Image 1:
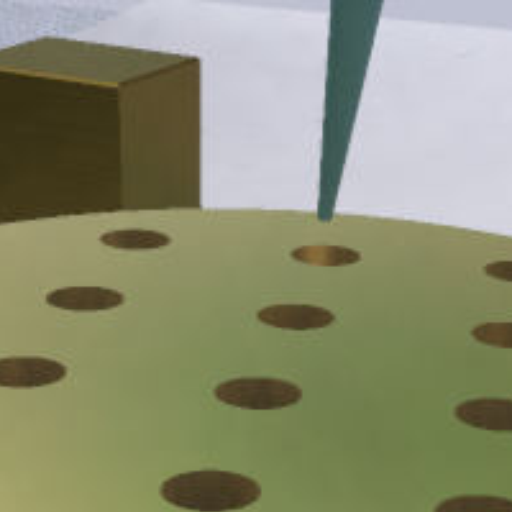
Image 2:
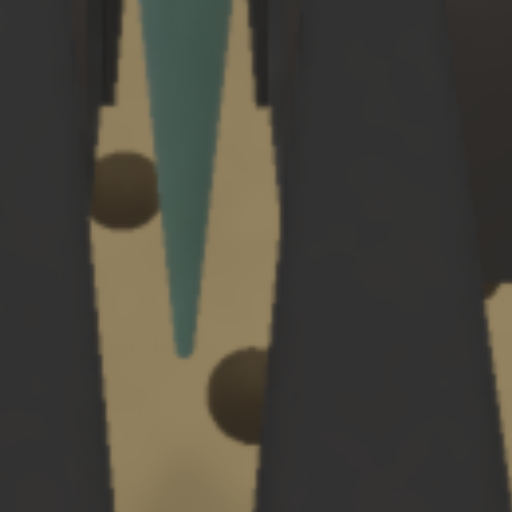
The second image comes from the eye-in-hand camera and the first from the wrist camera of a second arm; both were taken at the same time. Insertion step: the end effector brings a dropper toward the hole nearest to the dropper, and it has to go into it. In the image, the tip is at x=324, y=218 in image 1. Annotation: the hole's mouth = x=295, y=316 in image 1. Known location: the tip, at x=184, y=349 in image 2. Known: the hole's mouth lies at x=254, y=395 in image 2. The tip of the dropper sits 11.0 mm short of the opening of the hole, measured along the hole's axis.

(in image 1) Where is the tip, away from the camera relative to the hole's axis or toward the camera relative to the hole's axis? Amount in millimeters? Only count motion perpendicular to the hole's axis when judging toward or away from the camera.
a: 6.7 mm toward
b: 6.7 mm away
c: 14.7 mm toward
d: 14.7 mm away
b
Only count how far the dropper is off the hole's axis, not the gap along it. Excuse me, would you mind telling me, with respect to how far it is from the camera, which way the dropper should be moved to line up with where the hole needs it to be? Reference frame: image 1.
Nearer the camera
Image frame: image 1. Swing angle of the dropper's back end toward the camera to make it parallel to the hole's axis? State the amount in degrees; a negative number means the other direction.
-6.5
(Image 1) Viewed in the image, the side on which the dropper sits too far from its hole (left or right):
Right
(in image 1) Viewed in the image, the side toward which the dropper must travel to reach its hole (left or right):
Left
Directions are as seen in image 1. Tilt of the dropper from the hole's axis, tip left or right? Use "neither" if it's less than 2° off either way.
left
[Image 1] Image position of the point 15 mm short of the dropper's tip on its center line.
x=341, y=103
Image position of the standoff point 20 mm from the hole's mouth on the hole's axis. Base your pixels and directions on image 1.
x=299, y=159
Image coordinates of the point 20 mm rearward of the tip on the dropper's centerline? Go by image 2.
x=184, y=198
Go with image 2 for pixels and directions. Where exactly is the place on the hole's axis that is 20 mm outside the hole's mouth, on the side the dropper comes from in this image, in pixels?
x=255, y=279
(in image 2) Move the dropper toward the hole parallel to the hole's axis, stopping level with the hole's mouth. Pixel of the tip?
x=185, y=412
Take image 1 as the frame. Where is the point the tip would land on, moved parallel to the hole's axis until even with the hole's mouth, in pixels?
x=321, y=301
